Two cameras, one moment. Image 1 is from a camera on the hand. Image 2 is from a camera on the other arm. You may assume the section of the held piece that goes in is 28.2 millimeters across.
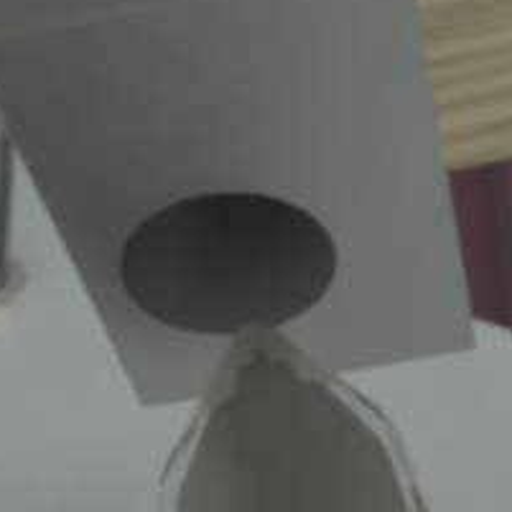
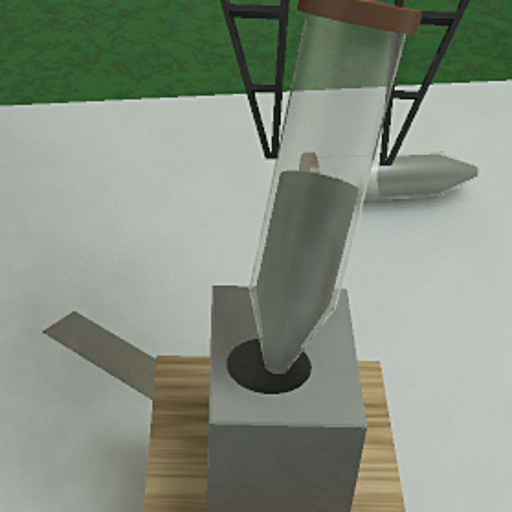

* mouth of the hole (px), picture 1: [228, 267]
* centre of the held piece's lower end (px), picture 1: [256, 345]
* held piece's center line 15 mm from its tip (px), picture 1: [273, 426]
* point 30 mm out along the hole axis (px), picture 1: [234, 498]
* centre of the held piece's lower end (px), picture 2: [275, 369]
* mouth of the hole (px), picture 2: [269, 365]
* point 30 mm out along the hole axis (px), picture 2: [275, 293]
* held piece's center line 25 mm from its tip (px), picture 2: [292, 297]
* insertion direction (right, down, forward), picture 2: [-0.02, 0.70, 0.71]
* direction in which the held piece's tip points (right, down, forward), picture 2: [-0.18, 0.87, 0.46]
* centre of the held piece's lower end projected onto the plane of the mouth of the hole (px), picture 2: [274, 383]
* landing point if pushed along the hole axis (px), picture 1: [255, 306]
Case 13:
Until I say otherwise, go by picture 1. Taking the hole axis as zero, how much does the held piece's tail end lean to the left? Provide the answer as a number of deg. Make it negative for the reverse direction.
-5
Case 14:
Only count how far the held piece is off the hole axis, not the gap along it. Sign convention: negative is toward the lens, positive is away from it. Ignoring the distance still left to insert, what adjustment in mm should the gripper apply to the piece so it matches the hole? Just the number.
-8.5
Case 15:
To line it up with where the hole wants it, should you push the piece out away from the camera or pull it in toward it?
Pull in
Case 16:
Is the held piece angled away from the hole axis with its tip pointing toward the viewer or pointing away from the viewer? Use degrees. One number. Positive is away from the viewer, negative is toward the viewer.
19
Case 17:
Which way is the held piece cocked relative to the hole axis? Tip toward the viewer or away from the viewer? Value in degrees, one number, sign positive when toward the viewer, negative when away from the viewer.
-19
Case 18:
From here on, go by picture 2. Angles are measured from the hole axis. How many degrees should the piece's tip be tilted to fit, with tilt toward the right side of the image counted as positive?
7°
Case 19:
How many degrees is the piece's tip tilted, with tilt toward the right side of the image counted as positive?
-7°
